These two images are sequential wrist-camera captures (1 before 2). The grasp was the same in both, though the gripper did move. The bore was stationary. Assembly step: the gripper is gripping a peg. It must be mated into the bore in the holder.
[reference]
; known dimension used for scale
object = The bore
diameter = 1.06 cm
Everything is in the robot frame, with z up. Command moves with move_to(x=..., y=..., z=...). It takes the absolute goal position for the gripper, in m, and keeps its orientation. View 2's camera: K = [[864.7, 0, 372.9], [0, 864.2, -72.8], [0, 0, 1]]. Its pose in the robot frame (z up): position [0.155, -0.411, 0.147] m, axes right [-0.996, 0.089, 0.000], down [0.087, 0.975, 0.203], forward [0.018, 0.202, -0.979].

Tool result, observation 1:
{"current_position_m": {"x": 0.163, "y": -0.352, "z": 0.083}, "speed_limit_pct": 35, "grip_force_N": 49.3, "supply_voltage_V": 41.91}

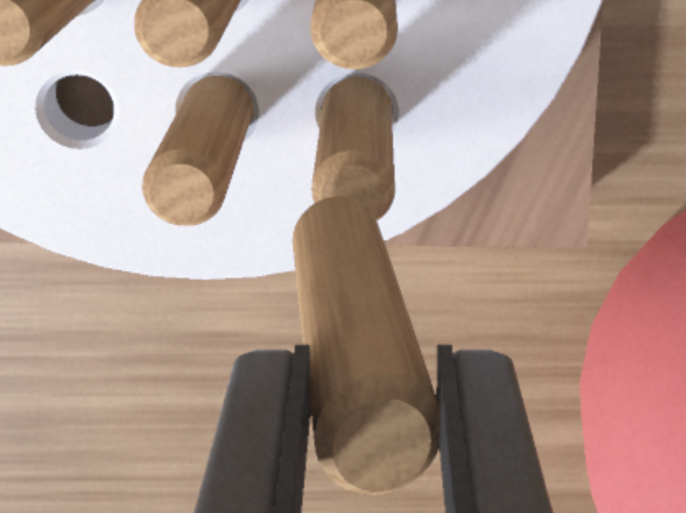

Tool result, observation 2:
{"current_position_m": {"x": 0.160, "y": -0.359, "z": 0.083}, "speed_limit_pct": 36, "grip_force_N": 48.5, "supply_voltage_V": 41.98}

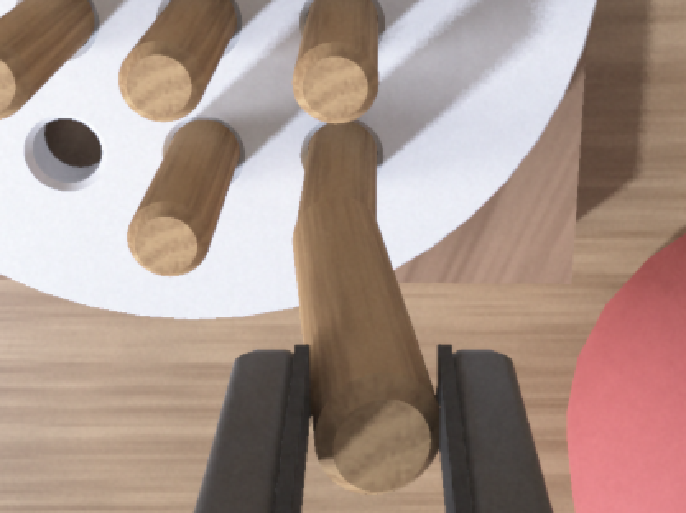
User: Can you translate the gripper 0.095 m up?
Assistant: move_to(x=0.160, y=-0.359, z=0.178)

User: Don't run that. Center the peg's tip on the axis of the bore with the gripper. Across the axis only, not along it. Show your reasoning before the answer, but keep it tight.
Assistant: Now at {"x": 0.160, "y": -0.359, "z": 0.083}
Move by {"x": 0.042, "y": -0.001, "z": 0.000}
x: 0.160 + 0.042 = 0.202
y: -0.359 - 0.001 = -0.360
z: 0.083 + 0.000 = 0.083
=> move_to(x=0.202, y=-0.360, z=0.083)

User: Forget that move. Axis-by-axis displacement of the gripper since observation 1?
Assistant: {"x": -0.003, "y": -0.007, "z": 0.000}
